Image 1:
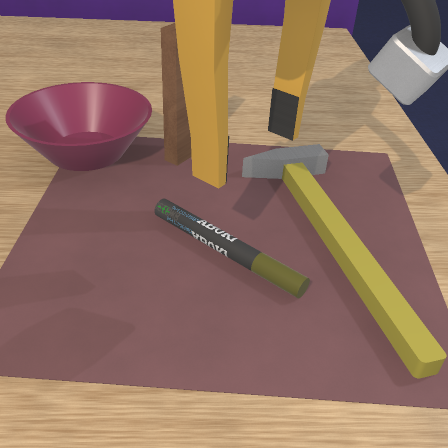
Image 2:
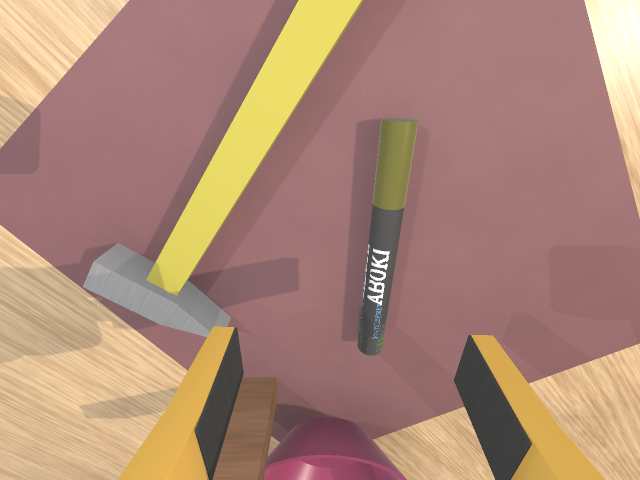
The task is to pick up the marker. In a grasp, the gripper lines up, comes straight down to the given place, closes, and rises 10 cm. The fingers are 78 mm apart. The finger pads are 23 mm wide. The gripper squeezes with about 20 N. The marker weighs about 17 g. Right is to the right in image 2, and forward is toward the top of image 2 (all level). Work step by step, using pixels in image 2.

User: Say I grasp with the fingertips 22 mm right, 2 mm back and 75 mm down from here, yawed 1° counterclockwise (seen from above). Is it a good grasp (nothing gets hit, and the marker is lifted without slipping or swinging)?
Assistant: Open fingertips: [311, 254] and [447, 256]
Their height above the table: 3 mm
Way in: clear.
The fingers overlap it by 13 mm from their tips.
Width at the pads: 15 mm
Once gripped, the pads press on it head-on.
Weight: about 17 g
Center of mass: [381, 254], 4 mm horizontally from the middle of where it's gripped
The pads can hold that.
Answer: Yes.
